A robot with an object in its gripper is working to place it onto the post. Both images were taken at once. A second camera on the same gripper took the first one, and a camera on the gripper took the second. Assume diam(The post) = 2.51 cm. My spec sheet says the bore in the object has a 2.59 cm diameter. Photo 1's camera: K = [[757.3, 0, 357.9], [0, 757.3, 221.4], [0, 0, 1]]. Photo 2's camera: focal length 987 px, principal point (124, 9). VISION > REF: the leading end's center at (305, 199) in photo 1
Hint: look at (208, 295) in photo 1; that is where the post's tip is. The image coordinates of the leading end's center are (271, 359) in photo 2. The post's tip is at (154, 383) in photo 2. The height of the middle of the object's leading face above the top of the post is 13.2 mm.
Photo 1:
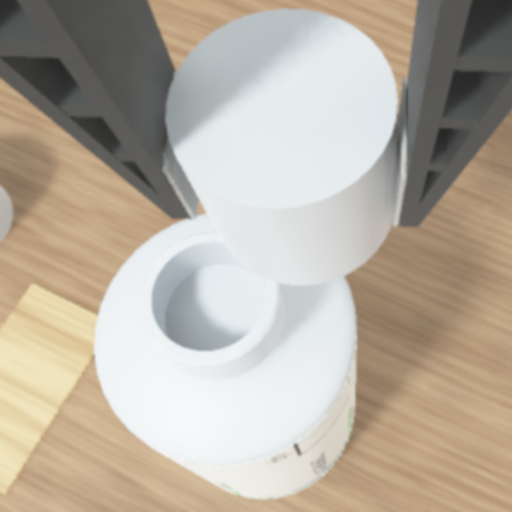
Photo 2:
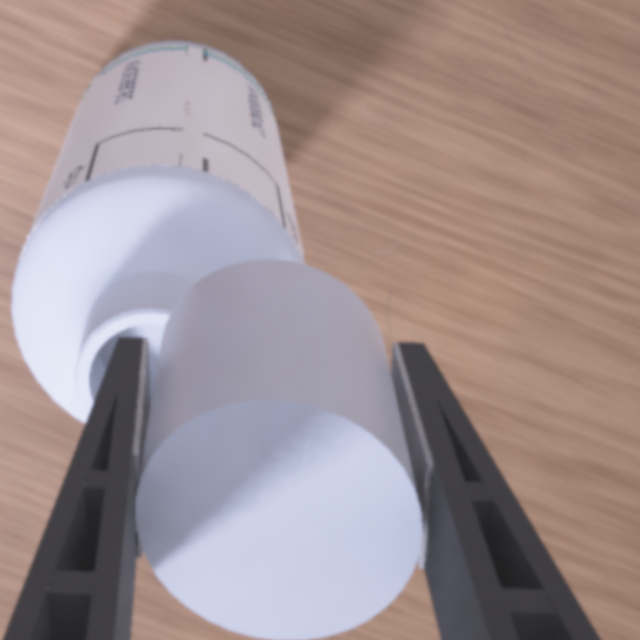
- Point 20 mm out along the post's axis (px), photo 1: (186, 252)
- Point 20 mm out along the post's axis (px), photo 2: (147, 471)
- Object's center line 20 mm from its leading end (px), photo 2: (274, 458)
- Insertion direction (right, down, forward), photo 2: [0.08, -0.23, 0.97]
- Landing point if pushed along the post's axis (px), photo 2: (265, 309)
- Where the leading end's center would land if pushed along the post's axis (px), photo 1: (309, 230)
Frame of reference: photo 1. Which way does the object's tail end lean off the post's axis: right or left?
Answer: Left
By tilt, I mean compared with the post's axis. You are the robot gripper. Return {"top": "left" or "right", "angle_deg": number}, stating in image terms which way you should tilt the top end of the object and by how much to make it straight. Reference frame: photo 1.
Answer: {"top": "right", "angle_deg": 3}
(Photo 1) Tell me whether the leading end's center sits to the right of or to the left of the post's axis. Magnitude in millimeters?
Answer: 20.5 mm right
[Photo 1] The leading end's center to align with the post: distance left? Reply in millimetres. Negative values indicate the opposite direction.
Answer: +20.5
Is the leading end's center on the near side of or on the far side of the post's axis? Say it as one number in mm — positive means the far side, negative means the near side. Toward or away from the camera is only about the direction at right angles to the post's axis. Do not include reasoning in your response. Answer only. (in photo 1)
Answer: +6.4
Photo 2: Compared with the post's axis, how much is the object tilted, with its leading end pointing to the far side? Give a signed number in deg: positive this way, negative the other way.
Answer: -1
